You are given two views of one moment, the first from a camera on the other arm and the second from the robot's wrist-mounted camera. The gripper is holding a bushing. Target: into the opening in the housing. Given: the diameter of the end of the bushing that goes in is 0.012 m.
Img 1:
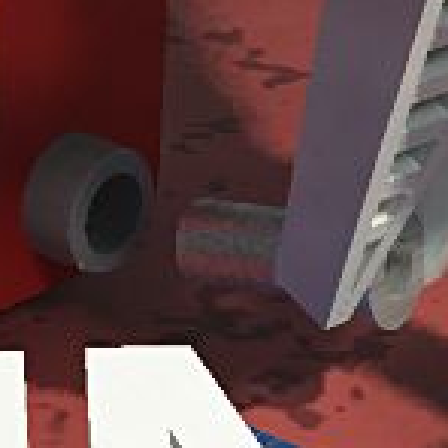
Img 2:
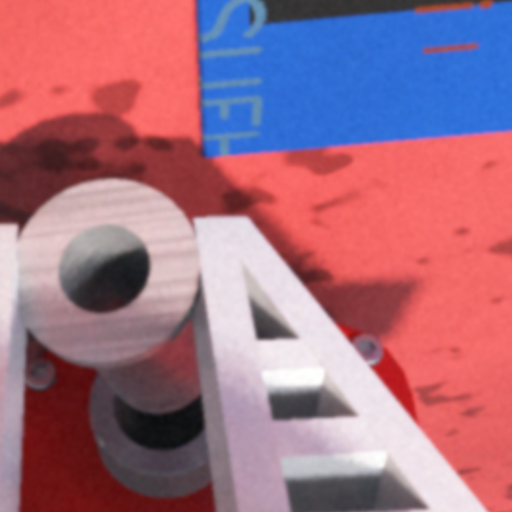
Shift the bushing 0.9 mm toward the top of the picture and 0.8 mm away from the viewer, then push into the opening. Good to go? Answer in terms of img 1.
No. That move goes the wrong way. Swing the bushing's back end 10.8° toward the bottom of the picture, pivoting on its tip. Move the bushing 0.9 mm toward the bottom of the picture and 0.8 mm away from the viewer. Then slide it straight in.
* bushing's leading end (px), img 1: (198,240)
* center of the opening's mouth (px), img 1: (114,213)
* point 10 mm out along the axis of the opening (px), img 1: (166,234)
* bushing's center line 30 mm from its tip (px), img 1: (388,267)
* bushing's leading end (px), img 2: (159,360)
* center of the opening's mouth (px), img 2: (162,403)
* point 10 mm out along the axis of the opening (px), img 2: (159,372)
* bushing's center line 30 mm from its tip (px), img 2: (107,274)
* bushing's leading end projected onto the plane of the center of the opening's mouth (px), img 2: (165,411)
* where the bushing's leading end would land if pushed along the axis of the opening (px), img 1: (113,207)
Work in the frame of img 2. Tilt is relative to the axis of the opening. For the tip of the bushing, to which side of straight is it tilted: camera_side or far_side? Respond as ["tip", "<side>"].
["tip", "far_side"]
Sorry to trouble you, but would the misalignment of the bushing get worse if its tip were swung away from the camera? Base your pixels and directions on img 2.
Yes
